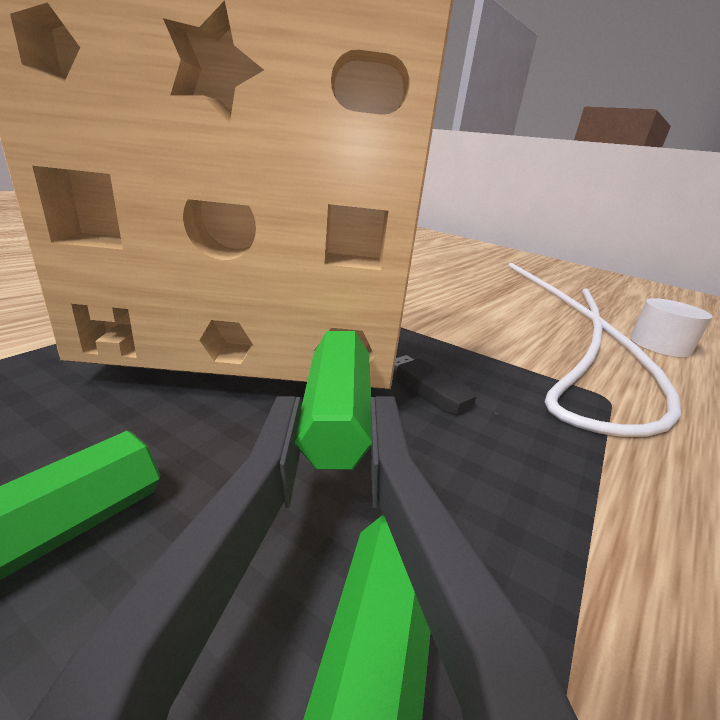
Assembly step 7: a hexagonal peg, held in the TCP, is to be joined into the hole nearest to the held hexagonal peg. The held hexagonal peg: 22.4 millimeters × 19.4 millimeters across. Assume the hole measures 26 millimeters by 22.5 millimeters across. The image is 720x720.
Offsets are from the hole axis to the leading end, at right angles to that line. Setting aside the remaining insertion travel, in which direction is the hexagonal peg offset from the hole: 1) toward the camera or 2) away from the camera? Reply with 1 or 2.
1
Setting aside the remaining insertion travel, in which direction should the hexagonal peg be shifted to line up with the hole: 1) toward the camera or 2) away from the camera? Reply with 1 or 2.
2
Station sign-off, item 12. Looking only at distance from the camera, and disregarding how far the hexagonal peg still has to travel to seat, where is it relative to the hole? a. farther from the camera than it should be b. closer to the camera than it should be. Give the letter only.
b
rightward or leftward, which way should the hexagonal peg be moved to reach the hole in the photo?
rightward
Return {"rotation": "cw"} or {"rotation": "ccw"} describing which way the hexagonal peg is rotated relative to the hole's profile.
{"rotation": "ccw"}
